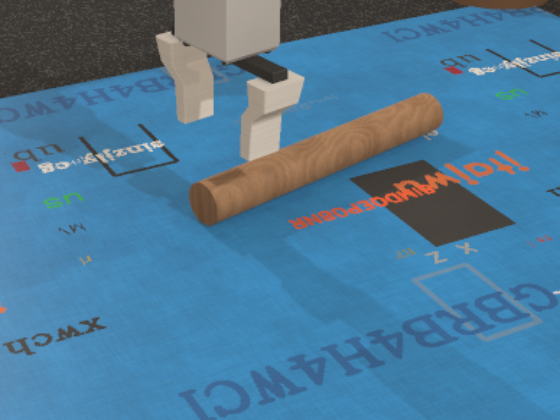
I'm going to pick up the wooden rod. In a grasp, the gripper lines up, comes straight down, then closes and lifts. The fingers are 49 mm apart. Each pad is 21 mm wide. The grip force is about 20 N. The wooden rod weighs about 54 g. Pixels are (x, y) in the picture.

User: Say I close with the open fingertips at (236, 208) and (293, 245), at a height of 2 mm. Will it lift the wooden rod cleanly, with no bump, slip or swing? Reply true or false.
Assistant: false
